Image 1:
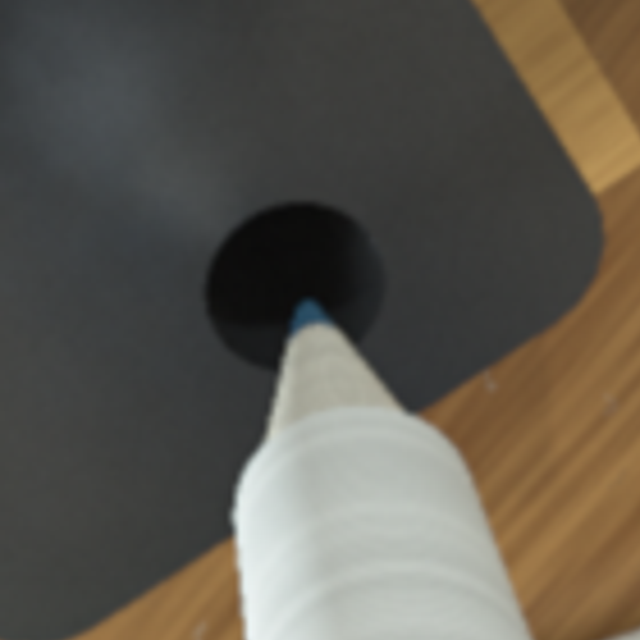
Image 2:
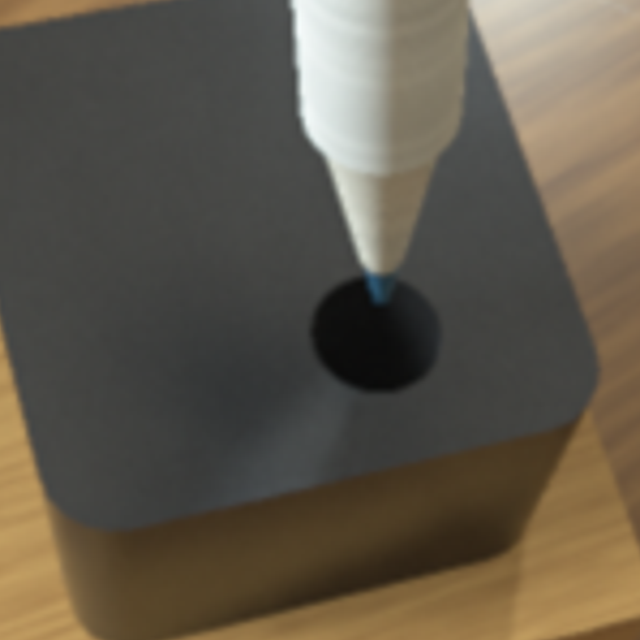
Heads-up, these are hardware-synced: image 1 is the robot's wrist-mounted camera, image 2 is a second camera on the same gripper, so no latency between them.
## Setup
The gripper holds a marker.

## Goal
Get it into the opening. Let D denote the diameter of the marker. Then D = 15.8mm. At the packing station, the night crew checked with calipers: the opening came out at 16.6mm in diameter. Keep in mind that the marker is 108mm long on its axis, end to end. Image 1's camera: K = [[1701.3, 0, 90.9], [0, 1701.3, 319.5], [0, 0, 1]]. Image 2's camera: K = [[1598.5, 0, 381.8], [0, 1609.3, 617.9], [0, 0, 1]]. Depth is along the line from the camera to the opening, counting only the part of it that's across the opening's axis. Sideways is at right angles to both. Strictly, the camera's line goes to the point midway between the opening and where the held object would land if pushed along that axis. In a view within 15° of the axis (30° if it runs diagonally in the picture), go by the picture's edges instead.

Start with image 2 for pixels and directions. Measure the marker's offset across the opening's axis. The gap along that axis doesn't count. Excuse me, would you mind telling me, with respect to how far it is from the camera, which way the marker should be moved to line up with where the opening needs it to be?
Nearer the camera
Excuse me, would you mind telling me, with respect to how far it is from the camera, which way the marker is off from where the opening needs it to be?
Too far from the camera
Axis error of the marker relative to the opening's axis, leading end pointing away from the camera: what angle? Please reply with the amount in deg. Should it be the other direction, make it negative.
-0.1
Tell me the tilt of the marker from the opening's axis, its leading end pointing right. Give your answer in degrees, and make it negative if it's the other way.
6.0
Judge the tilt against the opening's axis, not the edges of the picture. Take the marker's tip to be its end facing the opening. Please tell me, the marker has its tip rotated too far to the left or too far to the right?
Too far to the right.
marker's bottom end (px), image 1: [307, 310]
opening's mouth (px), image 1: [295, 288]
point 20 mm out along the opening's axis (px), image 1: [341, 377]
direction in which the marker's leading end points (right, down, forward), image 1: [0.03, -0.38, 0.92]
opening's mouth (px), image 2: [376, 333]
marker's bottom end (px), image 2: [382, 296]
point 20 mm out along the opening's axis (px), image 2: [394, 247]
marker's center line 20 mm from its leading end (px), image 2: [382, 199]
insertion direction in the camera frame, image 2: [-0.10, 0.32, 0.94]
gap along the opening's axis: 8 mm
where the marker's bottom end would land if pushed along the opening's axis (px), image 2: [376, 327]
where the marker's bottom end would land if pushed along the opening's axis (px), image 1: [291, 280]
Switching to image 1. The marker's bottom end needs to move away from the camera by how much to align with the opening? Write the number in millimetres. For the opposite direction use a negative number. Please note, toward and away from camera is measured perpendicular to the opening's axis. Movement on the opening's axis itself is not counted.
1
